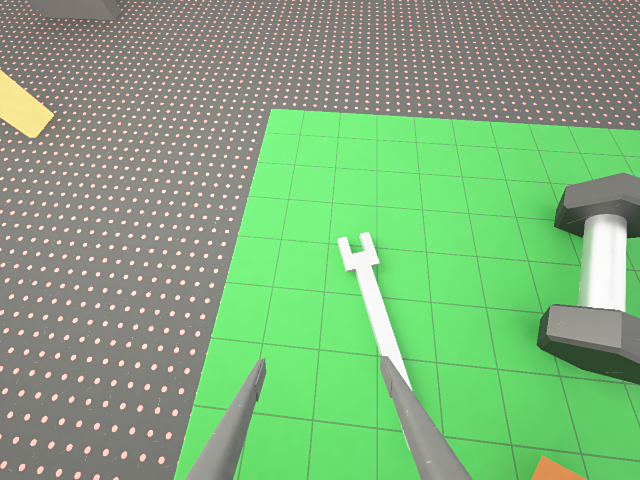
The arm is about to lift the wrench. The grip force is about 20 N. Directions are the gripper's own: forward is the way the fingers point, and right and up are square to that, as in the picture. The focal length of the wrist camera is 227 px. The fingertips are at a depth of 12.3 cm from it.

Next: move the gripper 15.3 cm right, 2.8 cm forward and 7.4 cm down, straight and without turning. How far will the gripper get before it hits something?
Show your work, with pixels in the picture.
Path of the gripper's tip: (323, 363) to (534, 417)
Height above the table: 8.1 cm to 1.5 cm
Nothing is in the way.
Answer: All the way
